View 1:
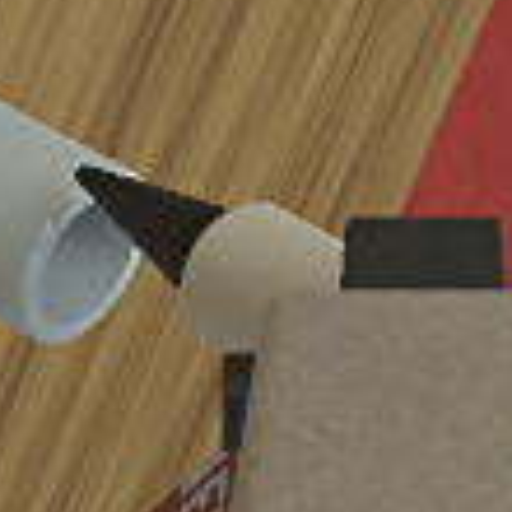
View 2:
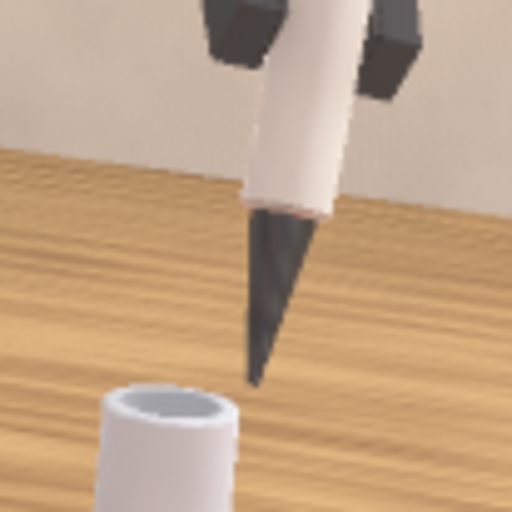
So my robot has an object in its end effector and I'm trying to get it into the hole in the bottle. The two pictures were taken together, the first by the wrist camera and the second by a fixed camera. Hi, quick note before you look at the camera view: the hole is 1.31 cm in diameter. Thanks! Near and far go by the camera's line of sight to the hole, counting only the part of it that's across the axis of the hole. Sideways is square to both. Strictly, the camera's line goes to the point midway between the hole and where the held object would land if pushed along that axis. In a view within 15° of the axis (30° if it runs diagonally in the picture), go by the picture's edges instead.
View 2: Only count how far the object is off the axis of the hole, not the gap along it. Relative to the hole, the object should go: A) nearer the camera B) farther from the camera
A

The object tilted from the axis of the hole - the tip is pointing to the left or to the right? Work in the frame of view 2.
left

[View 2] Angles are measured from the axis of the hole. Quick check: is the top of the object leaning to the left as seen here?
No.

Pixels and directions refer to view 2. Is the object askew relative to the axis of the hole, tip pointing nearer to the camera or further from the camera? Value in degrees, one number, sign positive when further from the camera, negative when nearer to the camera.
-19

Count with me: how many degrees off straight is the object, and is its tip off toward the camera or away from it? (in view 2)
19 degrees, toward the camera.

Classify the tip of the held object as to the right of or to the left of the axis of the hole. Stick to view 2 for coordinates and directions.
right

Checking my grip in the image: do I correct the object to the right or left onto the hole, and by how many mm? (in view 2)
Left, 10 mm
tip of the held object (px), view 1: [83, 173]
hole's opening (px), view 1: [89, 259]
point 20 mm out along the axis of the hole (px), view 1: [264, 356]
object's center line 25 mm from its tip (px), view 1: [254, 281]
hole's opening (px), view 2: [171, 403]
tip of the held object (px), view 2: [251, 385]
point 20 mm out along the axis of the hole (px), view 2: [185, 252]
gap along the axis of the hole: 1 mm
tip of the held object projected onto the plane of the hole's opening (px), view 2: [250, 396]
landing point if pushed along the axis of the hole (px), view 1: [71, 167]

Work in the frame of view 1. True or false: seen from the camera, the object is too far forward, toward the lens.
True

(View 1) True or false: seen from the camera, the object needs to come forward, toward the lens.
False
